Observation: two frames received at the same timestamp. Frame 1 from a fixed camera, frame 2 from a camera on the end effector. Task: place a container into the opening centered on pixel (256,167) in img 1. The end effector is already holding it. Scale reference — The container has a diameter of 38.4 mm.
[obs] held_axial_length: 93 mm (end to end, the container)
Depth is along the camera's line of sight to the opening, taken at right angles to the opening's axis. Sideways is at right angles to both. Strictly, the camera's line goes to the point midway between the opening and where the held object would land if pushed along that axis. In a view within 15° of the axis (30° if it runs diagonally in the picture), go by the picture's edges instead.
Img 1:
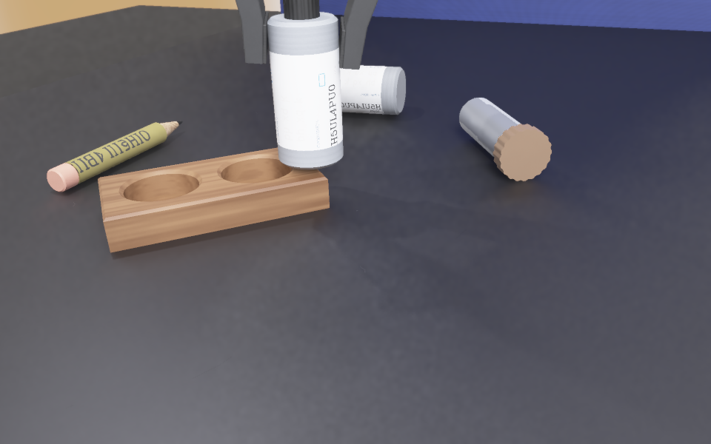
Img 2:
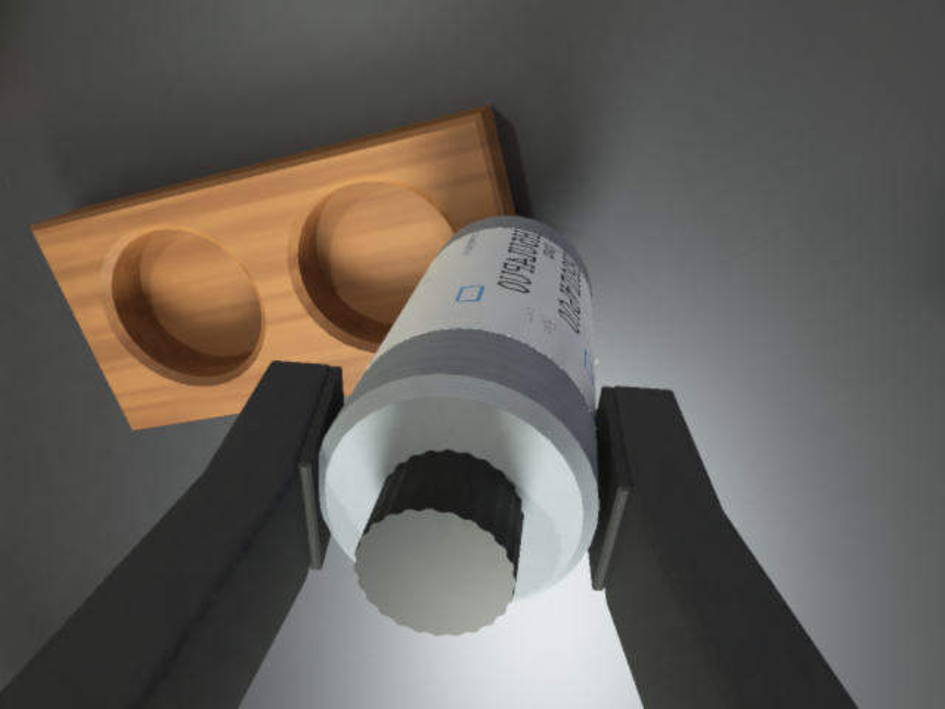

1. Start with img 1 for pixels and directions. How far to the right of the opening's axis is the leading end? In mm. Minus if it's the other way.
+33.0

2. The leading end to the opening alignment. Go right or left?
Left

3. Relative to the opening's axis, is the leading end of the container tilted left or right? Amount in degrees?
0°
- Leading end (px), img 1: [311, 158]
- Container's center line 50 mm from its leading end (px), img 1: [305, 74]
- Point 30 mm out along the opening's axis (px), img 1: [250, 119]
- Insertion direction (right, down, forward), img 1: [0.03, 0.89, 0.45]
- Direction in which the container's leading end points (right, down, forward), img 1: [0.03, 0.89, 0.45]
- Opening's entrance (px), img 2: [377, 269]
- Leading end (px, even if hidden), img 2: [509, 294]
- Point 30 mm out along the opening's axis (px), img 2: [338, 315]
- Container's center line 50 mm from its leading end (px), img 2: [481, 396]
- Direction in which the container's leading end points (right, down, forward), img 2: [0.14, -0.43, 0.89]
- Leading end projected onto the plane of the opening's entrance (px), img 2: [510, 288]
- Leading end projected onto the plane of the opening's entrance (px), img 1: [311, 165]
